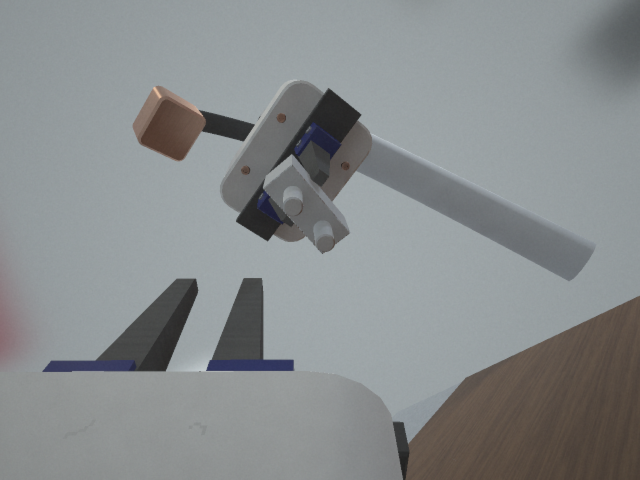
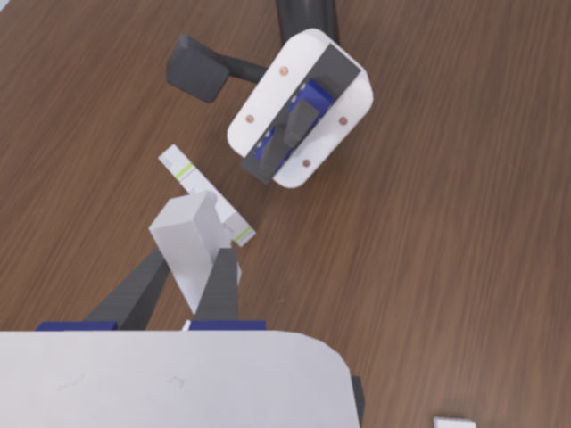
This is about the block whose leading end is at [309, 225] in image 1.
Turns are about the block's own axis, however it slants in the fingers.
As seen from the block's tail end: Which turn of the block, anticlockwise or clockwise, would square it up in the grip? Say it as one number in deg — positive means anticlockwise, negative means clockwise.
-14

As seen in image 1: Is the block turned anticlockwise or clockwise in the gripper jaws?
clockwise

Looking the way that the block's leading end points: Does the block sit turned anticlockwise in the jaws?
yes

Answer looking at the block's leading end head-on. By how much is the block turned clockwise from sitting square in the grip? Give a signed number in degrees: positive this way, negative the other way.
14
